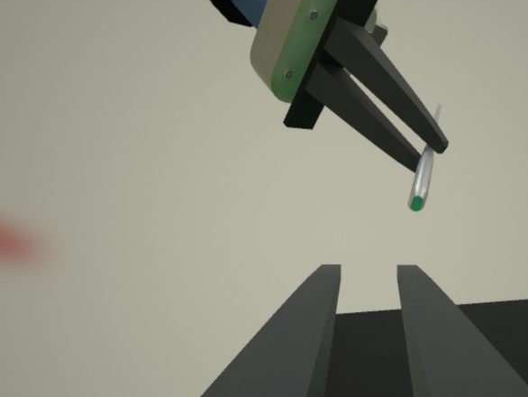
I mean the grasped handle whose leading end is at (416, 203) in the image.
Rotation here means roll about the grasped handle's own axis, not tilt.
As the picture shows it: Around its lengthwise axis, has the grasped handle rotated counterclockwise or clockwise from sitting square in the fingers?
Counterclockwise
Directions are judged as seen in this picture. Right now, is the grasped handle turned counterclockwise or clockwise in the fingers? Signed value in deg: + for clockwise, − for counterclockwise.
-18.2
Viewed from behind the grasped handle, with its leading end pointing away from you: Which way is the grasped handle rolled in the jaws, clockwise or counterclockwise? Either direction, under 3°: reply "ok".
Clockwise
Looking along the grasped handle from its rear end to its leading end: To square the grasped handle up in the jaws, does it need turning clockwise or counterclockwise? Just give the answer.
Counterclockwise
